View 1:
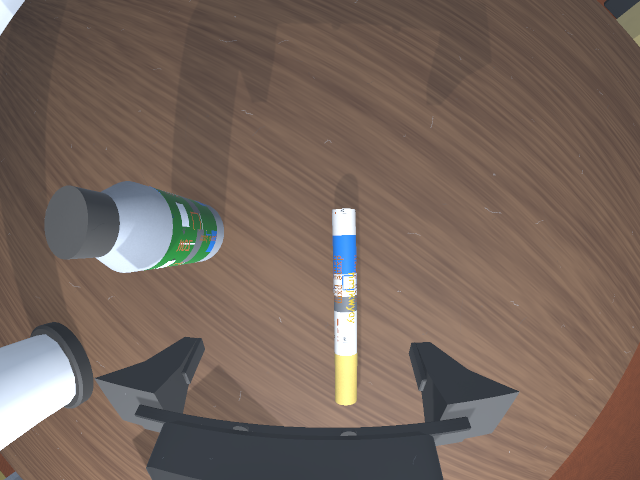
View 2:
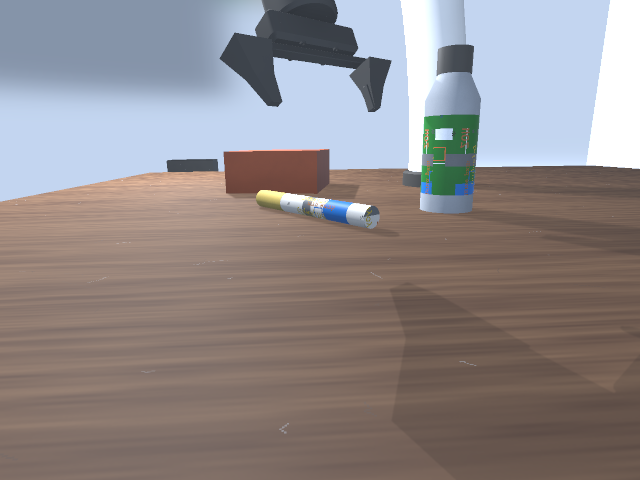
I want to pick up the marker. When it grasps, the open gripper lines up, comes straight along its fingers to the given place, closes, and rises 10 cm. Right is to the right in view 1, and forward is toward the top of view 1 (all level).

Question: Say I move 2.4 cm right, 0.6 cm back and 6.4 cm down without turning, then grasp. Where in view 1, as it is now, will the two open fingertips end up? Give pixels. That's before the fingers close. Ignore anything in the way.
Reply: (276, 323) and (419, 322)

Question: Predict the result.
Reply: The fingers miss it, and close on air.

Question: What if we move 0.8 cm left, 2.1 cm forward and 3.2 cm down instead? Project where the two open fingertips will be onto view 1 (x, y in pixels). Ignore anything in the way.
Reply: (209, 289) and (381, 292)

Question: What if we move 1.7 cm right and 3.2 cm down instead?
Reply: (254, 327) and (424, 327)

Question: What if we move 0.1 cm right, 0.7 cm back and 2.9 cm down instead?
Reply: (226, 339) and (397, 342)

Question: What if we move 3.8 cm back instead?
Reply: (211, 412) and (403, 418)
